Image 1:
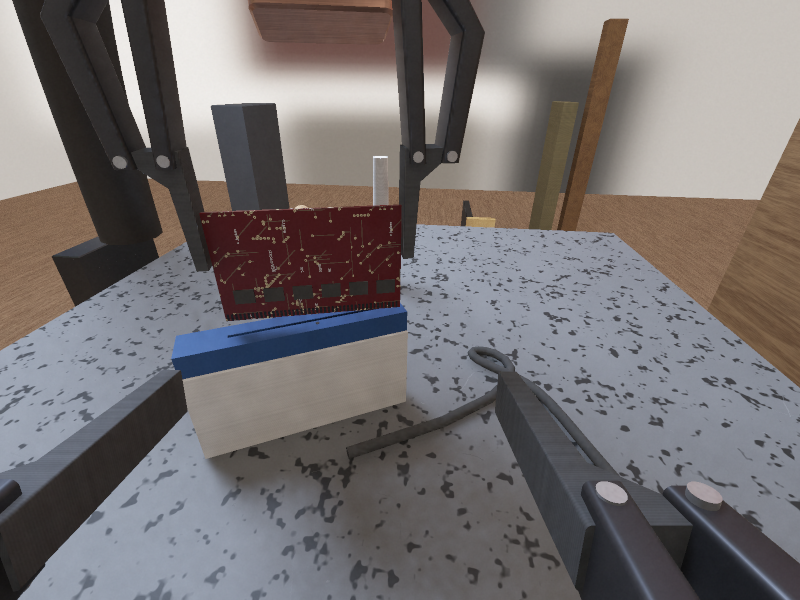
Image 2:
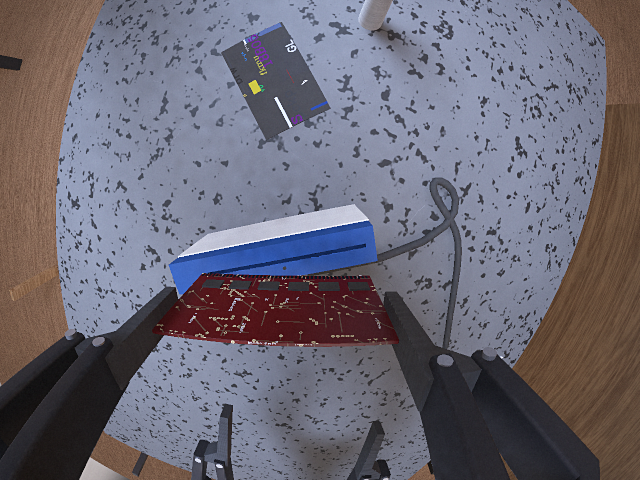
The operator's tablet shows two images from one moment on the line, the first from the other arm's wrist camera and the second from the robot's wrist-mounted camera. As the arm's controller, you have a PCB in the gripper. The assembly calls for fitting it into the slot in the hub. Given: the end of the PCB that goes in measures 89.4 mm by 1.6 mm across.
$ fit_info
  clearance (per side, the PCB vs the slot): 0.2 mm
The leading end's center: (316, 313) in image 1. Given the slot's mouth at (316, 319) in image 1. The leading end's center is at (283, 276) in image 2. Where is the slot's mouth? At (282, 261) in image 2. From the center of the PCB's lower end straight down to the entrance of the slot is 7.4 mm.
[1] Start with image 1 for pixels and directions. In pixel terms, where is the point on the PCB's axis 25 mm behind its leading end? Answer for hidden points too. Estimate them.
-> (311, 270)
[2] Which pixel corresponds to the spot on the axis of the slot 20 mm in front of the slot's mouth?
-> (312, 287)
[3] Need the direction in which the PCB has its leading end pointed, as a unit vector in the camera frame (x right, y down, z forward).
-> [-0.01, 0.88, 0.48]
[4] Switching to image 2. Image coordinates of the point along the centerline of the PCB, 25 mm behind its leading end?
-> (277, 300)
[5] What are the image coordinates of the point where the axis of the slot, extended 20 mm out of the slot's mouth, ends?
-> (278, 276)
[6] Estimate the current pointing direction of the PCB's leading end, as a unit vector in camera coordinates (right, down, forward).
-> [-0.01, -0.28, 0.96]
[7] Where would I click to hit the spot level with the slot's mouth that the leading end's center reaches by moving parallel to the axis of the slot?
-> (284, 271)
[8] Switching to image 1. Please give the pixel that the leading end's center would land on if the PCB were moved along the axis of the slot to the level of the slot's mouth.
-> (317, 325)
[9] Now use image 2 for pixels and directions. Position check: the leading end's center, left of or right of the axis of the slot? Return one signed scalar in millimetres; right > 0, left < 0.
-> 2
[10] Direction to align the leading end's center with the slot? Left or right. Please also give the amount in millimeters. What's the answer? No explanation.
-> 2 mm left
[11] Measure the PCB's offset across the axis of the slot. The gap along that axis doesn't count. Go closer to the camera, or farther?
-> Closer.
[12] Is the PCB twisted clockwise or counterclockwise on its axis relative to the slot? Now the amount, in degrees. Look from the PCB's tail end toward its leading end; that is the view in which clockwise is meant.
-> 12° clockwise
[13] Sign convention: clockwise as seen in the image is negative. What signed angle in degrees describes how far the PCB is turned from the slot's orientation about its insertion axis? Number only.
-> -12
